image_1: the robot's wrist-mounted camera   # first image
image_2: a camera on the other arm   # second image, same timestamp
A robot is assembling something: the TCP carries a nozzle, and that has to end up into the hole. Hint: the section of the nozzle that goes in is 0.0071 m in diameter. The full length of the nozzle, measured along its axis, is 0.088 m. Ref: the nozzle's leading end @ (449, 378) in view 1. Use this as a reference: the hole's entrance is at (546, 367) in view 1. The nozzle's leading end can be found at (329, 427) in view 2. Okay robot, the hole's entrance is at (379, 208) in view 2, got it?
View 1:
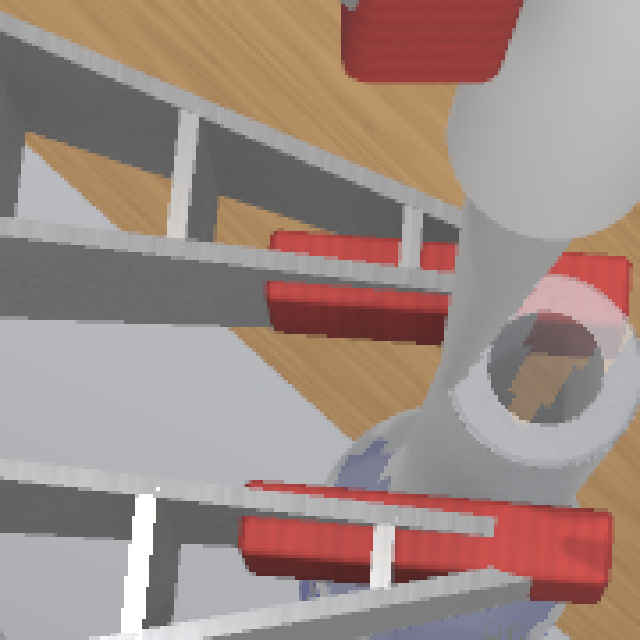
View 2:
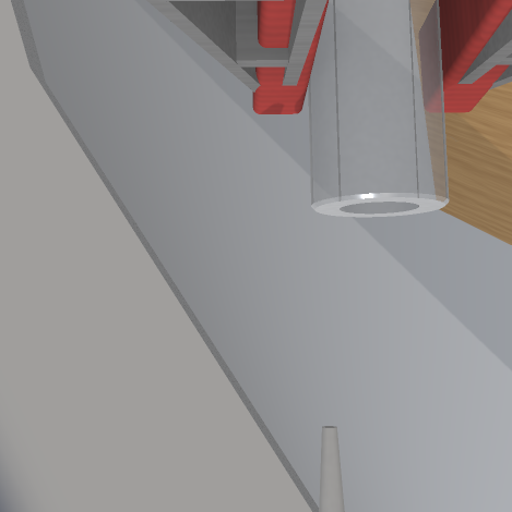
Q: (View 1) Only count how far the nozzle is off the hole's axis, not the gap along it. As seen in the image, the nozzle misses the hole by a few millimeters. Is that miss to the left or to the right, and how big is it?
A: To the left, 9.4 mm
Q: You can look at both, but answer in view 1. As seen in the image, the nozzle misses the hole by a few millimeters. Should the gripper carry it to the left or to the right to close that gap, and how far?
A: To the right, 9.4 mm
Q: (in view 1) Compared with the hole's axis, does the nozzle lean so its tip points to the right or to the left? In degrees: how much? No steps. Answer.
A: 0°
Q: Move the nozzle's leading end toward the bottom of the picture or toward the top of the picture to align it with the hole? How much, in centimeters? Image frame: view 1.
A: Up, 0.62 cm
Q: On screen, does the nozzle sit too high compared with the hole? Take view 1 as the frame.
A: No
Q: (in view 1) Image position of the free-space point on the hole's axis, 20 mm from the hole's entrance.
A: (588, 294)
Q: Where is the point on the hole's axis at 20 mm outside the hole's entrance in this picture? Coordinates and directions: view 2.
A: (386, 395)
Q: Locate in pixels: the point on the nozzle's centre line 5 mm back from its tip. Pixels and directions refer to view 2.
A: (331, 482)
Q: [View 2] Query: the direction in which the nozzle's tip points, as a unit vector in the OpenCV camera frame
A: [-0.01, -0.99, 0.14]
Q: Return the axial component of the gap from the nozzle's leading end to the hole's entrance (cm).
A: 2.20 cm
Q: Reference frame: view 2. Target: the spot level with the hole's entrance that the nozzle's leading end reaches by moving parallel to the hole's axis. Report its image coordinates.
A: (323, 195)
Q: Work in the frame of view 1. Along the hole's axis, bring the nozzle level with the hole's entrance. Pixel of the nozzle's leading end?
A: (418, 450)
